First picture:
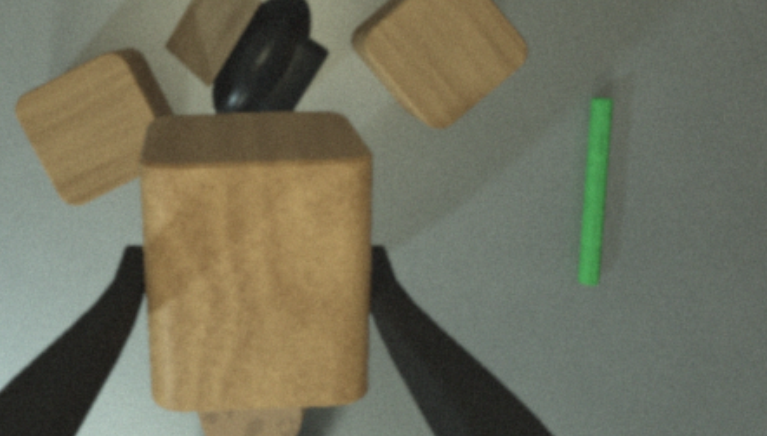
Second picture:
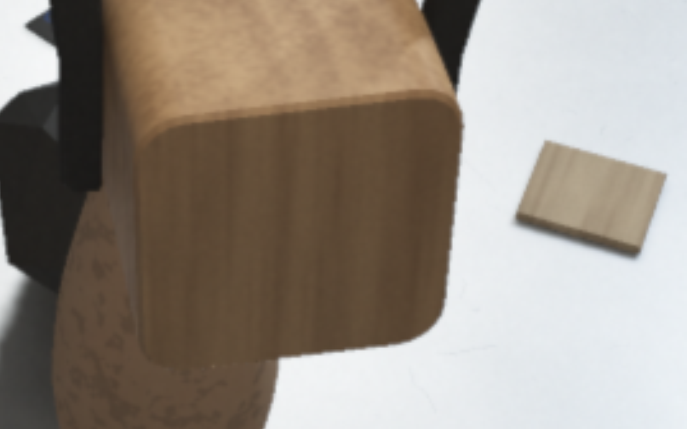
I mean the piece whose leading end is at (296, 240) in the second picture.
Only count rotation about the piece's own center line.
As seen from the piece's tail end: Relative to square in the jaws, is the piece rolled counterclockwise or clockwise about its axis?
clockwise

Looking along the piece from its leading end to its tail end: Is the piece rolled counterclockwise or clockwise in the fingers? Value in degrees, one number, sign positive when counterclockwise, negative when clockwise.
+3

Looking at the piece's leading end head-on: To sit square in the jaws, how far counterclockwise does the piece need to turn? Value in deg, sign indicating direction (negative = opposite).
-3

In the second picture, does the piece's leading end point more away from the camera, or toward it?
toward
